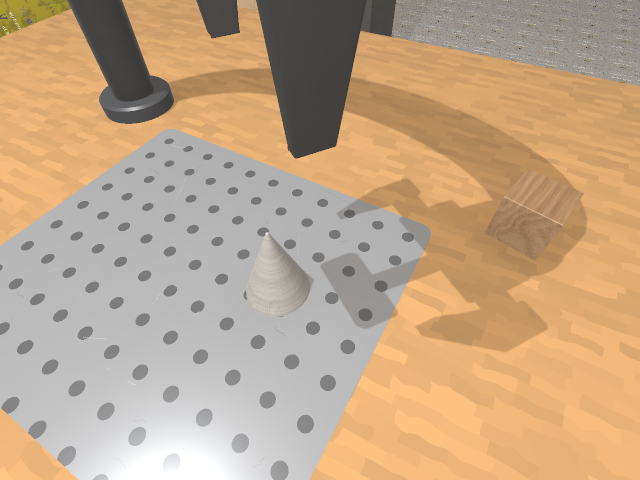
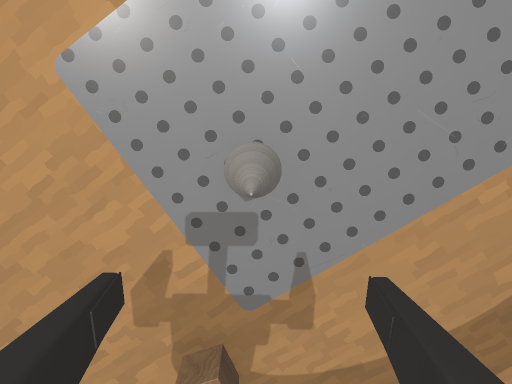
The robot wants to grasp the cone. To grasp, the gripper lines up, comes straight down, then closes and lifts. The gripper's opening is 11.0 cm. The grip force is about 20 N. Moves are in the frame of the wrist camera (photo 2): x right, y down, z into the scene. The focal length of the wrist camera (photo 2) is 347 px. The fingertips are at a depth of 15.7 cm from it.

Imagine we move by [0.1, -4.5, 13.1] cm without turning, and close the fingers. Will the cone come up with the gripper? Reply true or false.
true

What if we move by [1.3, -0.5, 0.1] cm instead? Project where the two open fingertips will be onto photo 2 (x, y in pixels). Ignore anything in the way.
[151, 275] and [393, 279]

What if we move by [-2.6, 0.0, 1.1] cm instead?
[76, 281] and [304, 285]
